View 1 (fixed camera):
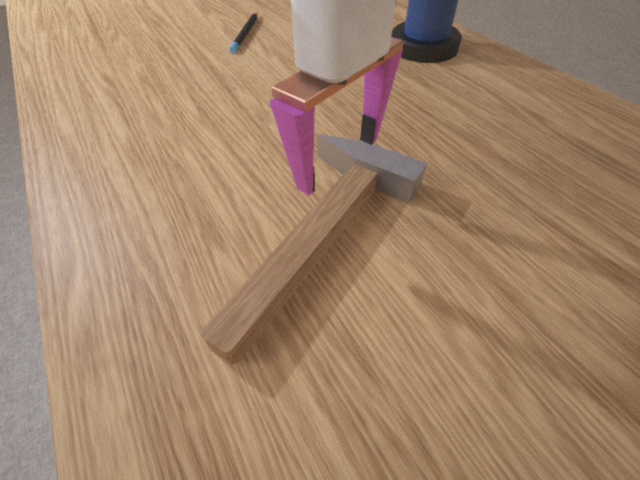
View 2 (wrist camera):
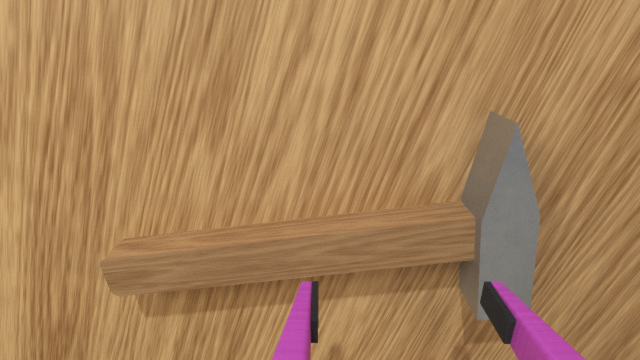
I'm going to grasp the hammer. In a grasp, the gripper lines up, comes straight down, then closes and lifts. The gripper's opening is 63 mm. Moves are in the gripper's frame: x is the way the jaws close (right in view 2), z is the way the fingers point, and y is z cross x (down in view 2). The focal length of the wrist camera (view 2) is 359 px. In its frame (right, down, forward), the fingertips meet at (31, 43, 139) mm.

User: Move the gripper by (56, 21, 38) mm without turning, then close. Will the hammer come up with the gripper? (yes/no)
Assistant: yes

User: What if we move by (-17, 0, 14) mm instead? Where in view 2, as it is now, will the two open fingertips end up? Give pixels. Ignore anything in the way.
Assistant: (278, 269) and (426, 269)

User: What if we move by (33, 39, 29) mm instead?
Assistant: (384, 316) and (510, 316)
